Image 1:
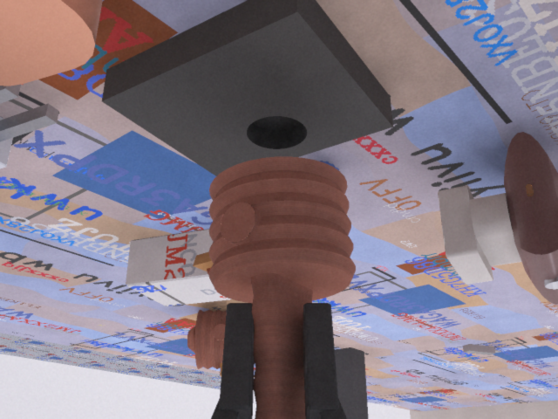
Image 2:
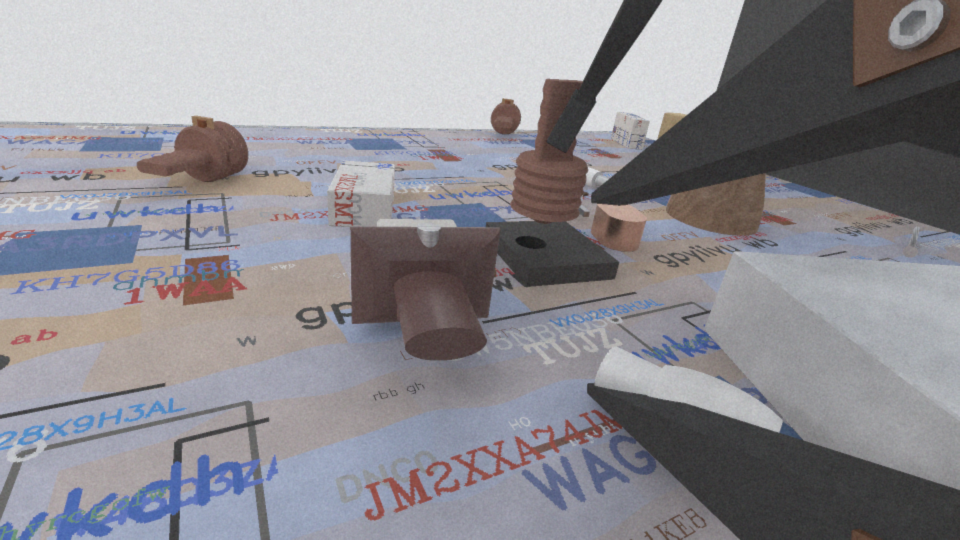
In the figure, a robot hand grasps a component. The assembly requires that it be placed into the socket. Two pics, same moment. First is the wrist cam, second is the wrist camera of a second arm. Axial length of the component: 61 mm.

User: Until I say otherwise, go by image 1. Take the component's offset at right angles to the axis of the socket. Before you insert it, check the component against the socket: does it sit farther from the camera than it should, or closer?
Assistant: Closer

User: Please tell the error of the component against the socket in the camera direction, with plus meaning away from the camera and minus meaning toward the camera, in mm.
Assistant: -3.6 mm

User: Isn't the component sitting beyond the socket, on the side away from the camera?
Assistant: No

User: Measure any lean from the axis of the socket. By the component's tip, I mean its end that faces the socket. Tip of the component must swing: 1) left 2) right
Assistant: 2

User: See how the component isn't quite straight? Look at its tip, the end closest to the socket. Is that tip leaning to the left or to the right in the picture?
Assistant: Left
